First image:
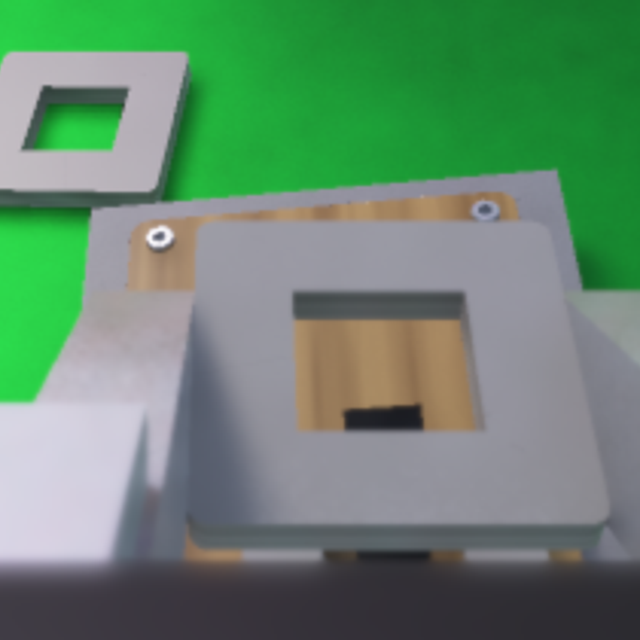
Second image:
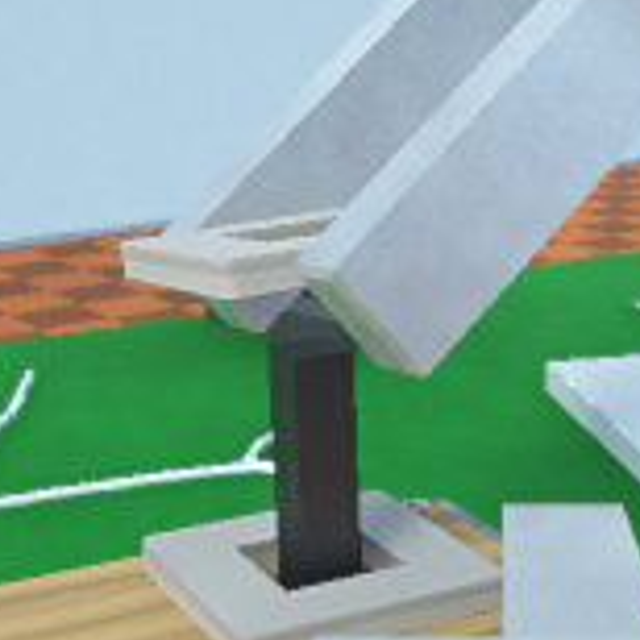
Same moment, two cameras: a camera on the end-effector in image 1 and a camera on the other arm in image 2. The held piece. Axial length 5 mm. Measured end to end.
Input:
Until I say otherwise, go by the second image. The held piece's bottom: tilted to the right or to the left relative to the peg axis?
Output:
right
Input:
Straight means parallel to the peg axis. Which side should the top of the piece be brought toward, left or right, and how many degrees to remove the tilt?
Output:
Right, 5°
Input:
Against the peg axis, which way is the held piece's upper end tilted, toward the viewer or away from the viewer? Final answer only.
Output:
away
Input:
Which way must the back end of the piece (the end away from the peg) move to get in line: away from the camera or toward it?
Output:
Toward it
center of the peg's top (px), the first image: (384, 439)
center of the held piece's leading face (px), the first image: (381, 387)
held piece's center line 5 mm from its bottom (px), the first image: (384, 358)
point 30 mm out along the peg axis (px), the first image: (373, 276)
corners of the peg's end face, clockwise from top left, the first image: (343, 409), (421, 404), (428, 471), (347, 476)
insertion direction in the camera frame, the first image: [0.12, 0.64, 0.76]
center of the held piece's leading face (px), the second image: (311, 265)
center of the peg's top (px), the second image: (310, 347)
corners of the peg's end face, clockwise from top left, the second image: (266, 344), (326, 335), (354, 350), (293, 359)
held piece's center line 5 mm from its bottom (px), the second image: (306, 229)
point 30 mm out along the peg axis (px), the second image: (301, 132)
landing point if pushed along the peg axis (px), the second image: (315, 346)
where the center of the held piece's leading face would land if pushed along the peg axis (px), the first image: (385, 445)
